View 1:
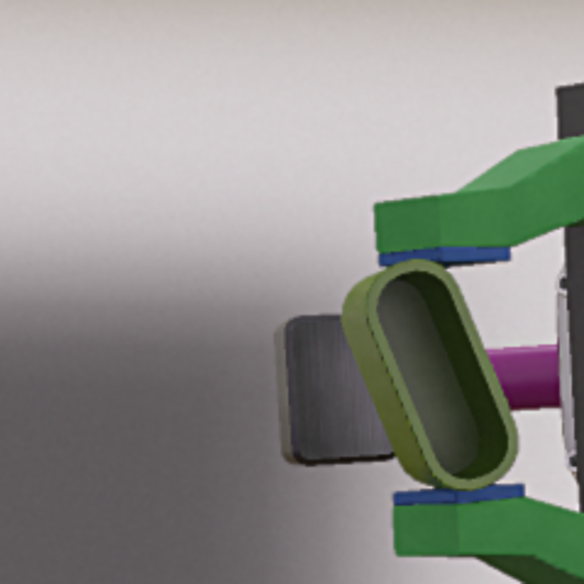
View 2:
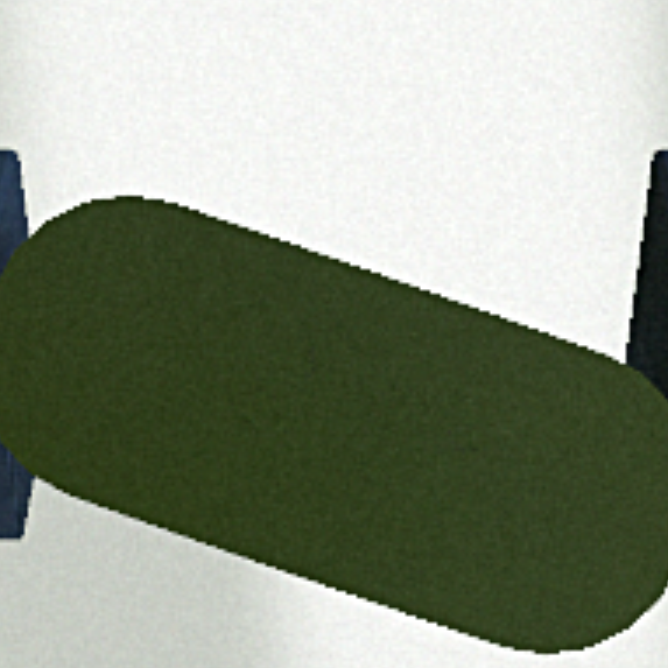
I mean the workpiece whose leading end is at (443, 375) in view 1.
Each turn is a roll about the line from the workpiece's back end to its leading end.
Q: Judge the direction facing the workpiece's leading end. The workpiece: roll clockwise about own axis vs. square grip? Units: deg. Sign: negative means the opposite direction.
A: -19
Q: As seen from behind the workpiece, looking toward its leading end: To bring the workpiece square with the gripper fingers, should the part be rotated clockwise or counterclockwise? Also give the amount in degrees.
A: Counterclockwise, 19°
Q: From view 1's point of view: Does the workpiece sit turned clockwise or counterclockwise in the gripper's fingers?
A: Counterclockwise
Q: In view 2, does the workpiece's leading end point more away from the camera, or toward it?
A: Away
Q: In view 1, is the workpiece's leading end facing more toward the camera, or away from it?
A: Toward
